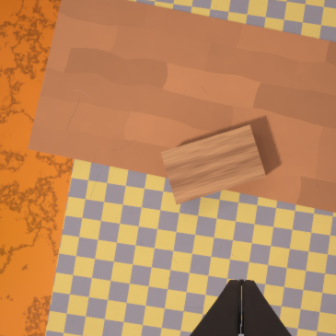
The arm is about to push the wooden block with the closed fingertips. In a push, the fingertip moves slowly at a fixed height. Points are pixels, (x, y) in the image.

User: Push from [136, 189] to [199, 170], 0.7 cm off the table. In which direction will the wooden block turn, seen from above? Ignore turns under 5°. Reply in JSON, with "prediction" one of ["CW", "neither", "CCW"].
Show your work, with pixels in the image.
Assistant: In the image, it goes mostly right.
The center of mass is at [214, 165].
The push's line passes through the center of mass.
Pushing right, through the center of mass, slides it with almost no turn.
Answer: {"prediction": "neither"}
